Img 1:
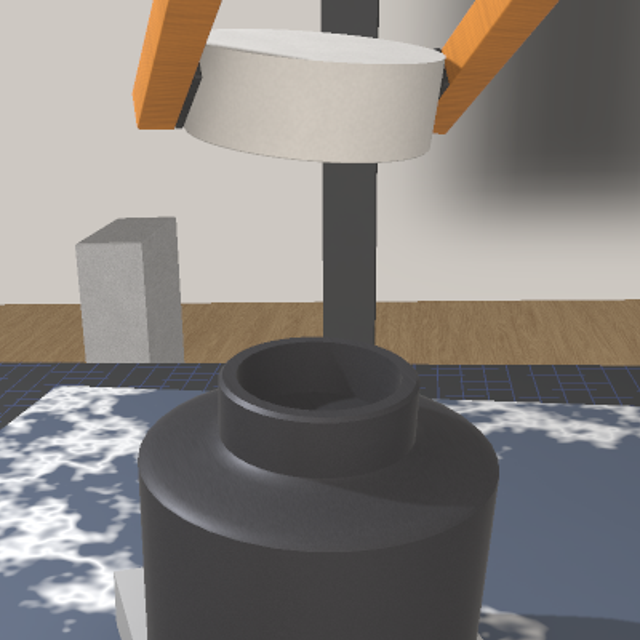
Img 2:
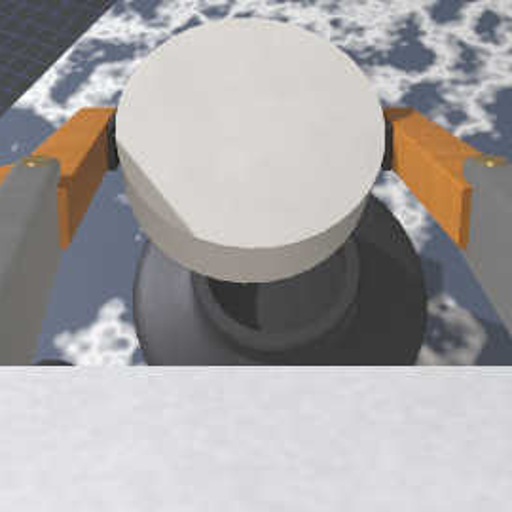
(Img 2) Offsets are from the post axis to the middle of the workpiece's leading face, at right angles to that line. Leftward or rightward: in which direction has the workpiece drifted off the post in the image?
Leftward
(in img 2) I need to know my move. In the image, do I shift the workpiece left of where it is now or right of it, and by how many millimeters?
Right of it, 5 mm
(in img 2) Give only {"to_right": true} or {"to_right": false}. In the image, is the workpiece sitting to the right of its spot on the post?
{"to_right": false}
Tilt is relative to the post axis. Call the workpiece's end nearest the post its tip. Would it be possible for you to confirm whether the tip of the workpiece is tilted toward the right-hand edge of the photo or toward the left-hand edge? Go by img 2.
It is tilted toward the left-hand edge.
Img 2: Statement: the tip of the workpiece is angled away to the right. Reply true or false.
false
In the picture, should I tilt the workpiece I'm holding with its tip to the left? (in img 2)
No
